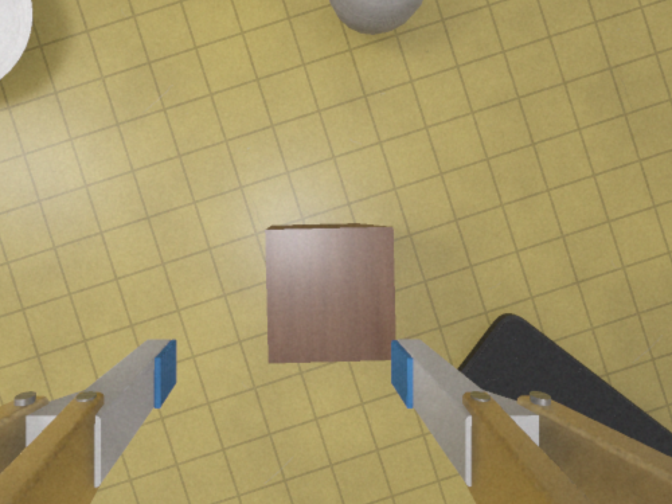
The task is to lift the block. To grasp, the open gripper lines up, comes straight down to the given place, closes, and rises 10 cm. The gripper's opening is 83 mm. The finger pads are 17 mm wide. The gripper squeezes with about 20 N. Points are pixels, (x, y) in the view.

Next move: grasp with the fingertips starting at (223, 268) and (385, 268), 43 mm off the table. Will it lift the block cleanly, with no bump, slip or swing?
Yes
